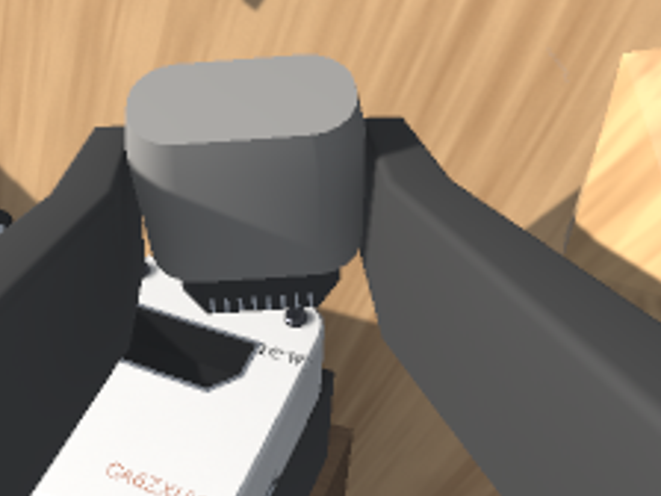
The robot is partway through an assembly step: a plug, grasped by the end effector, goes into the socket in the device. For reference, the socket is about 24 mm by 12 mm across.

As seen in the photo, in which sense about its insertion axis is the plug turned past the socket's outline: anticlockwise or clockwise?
anticlockwise

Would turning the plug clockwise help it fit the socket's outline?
Yes.

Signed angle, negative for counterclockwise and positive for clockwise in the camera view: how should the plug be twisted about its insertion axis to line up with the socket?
24°

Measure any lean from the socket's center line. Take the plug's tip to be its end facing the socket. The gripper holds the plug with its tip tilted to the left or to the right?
The tip is tilted to the right.

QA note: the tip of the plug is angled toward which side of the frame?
Right

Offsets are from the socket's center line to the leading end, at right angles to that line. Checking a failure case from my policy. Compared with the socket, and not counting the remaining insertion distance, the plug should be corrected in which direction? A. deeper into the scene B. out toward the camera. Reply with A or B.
A

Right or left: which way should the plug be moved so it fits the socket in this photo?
left

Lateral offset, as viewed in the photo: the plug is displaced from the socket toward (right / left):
Right

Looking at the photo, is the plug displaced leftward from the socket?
No

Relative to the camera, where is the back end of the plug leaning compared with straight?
Toward the camera

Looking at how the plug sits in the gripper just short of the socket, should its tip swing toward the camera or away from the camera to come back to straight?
Its tip should swing 10° toward the camera.
